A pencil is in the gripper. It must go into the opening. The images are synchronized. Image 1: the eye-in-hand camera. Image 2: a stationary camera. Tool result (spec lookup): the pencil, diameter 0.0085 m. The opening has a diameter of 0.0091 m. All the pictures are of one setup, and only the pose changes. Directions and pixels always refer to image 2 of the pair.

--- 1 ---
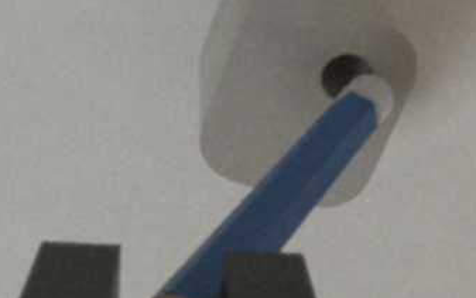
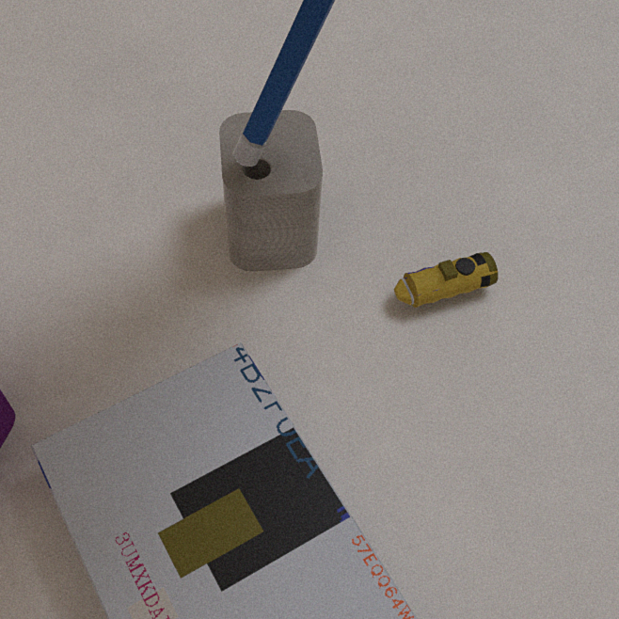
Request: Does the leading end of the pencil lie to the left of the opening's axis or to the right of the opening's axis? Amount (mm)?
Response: 4 mm left

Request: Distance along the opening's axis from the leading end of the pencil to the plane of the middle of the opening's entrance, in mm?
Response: 4 mm

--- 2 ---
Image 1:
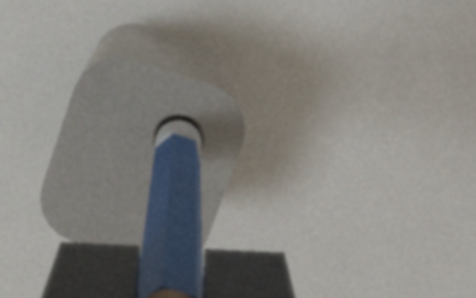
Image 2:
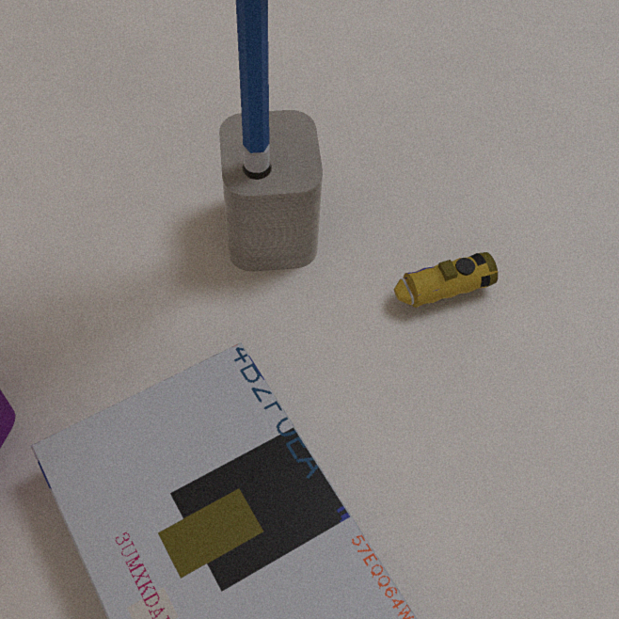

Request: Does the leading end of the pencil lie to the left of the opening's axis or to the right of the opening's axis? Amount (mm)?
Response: 0 mm

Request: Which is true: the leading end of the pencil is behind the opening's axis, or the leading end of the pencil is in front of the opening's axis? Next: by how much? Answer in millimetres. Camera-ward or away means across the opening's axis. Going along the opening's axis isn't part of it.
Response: 0 mm

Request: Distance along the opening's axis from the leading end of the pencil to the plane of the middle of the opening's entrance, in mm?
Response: 1 mm

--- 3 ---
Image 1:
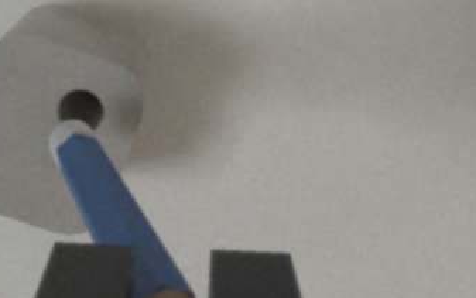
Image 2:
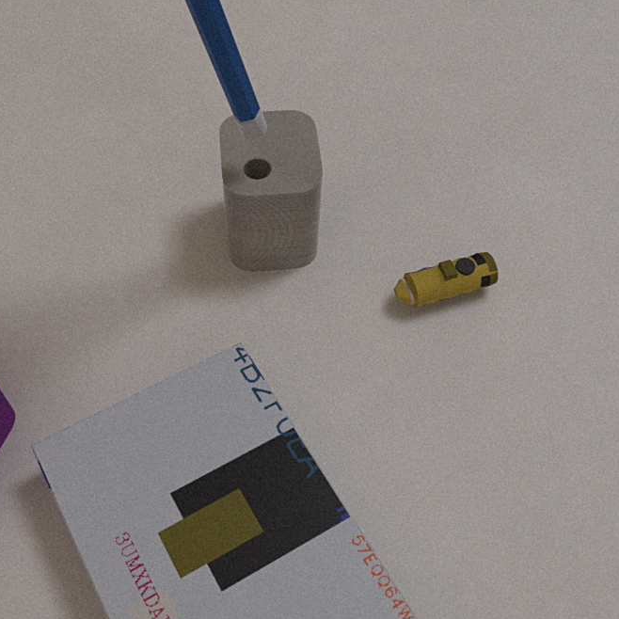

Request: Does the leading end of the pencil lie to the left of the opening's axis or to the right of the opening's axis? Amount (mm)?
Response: 0 mm

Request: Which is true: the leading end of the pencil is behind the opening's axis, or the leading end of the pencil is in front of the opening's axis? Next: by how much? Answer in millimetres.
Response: 1 mm behind

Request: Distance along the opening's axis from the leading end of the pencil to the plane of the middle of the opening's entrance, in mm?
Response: 16 mm

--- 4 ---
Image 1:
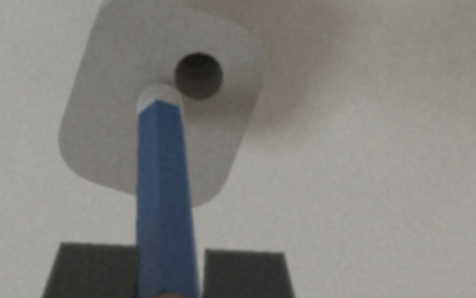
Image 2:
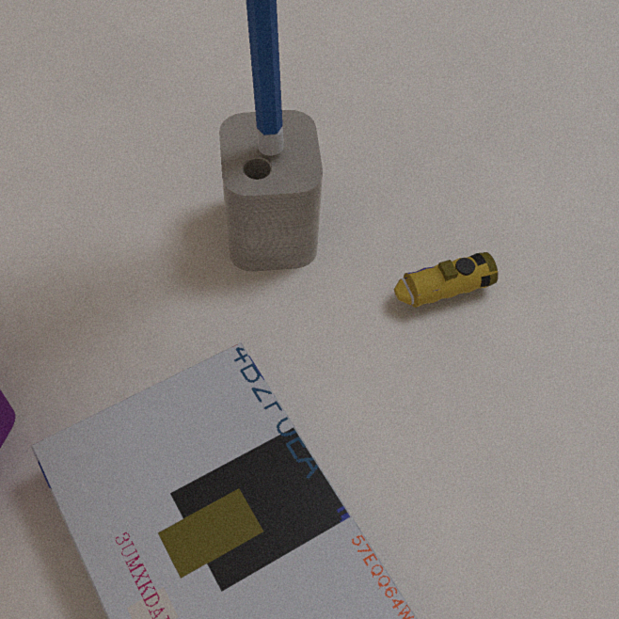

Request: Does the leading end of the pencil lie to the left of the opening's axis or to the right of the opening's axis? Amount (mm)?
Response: 5 mm right

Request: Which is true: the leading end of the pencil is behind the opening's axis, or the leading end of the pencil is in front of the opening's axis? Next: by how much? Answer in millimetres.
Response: 7 mm behind

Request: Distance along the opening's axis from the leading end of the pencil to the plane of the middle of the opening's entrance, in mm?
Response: 2 mm
